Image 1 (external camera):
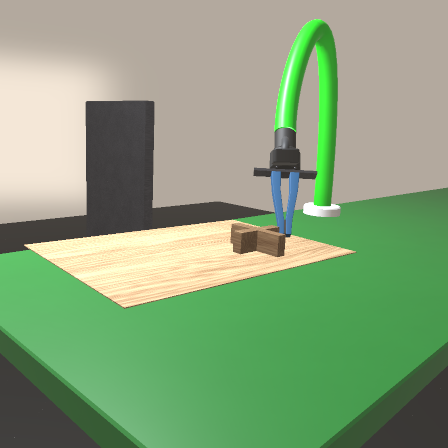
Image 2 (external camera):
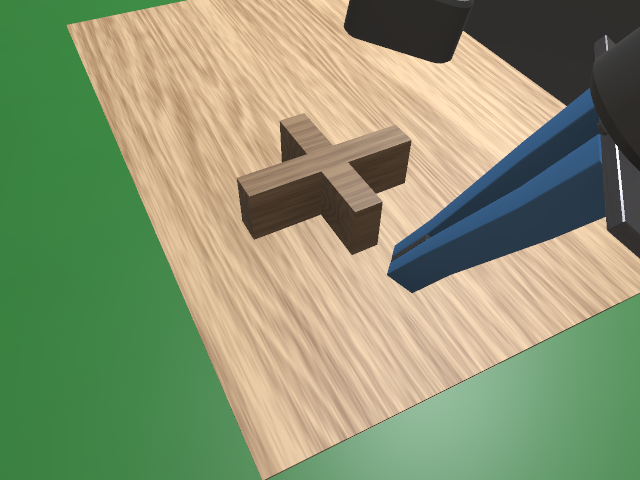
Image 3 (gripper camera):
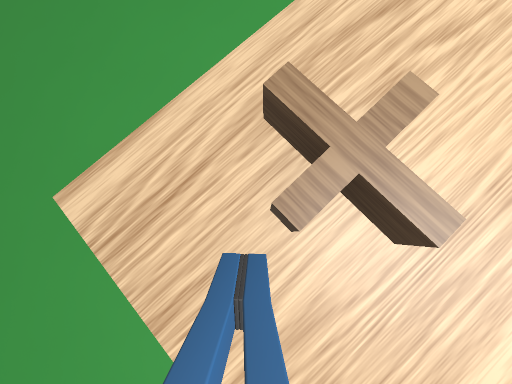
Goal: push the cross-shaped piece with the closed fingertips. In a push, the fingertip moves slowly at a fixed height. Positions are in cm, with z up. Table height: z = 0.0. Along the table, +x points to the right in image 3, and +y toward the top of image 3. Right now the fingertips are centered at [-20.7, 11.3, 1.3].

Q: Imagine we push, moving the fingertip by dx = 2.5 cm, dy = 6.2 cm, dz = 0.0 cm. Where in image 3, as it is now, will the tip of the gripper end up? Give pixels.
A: [290, 148]

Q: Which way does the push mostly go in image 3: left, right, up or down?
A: up

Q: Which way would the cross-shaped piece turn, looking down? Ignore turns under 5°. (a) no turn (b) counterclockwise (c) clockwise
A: c
